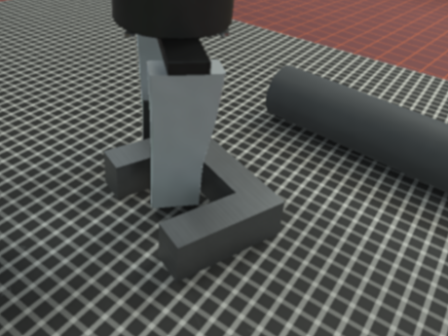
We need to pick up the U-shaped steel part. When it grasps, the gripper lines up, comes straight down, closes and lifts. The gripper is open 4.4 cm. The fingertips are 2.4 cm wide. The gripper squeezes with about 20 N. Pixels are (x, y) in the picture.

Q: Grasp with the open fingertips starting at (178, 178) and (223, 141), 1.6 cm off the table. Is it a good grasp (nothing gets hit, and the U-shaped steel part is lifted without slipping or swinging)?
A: Yes.
